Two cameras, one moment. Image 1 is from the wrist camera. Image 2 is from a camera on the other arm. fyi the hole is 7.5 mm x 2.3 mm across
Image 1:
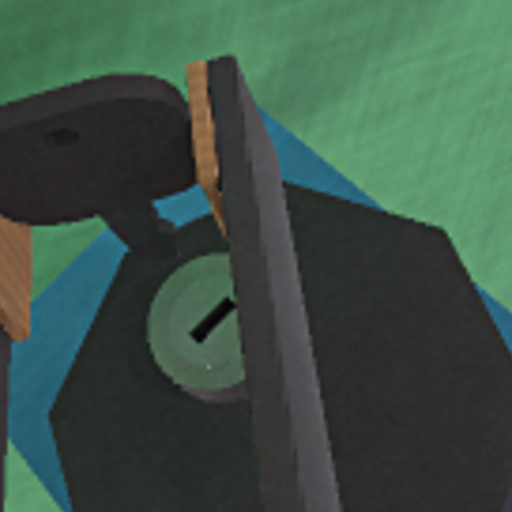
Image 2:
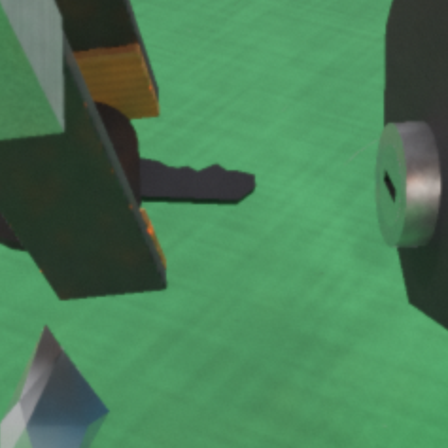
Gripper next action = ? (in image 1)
Tilt the grasped item's tail end 3.3 deg to the left and 3.8 deg toward the top of the picture, pivoting on its tip. Turn it 32.9 deg anticlockwise, as seen from its tail end. Move the grasped item 2 mm to the left and 1 mm toward the bottom of the picture. Then slide it straight in.
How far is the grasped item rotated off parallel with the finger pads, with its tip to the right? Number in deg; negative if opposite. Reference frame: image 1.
0.0
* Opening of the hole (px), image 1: (212, 320)
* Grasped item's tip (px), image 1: (169, 251)
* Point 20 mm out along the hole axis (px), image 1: (162, 266)
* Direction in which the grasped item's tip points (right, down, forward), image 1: [0.33, 0.51, 0.80]
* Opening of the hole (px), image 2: (390, 185)
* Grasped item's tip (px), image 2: (254, 183)
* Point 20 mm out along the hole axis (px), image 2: (269, 191)
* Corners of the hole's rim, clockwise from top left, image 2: (385, 168), (396, 190), (394, 203), (383, 181)
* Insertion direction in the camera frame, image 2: [0.99, -0.07, 0.13]
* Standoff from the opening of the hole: 22 mm
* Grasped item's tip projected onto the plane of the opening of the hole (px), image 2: (387, 177)
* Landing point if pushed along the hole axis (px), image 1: (224, 312)
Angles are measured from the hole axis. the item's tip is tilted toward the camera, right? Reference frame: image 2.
no
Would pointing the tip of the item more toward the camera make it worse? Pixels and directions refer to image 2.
No
